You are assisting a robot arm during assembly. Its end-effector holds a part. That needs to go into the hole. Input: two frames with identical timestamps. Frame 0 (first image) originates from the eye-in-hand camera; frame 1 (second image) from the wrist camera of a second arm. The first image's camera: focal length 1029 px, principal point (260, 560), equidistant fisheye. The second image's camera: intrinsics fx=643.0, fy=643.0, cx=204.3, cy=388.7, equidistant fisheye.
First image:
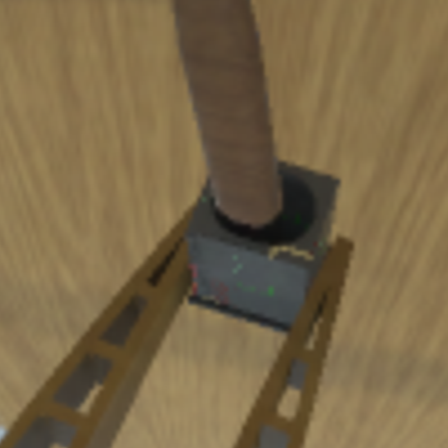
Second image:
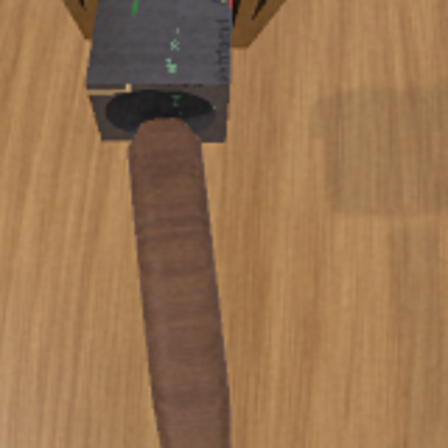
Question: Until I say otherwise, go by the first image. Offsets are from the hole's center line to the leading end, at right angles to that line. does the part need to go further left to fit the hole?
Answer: no
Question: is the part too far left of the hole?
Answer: yes
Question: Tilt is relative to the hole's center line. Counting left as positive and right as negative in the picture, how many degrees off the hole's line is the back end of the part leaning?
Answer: 6°
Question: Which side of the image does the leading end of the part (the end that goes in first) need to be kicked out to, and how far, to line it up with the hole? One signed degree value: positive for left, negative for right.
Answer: 6°
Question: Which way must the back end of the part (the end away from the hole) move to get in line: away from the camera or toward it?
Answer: Toward it
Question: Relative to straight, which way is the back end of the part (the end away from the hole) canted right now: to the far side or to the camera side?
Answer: Far side
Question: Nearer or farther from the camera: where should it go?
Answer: farther
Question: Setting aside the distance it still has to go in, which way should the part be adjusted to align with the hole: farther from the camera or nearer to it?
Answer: Farther
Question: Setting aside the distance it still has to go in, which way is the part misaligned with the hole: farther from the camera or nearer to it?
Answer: Nearer
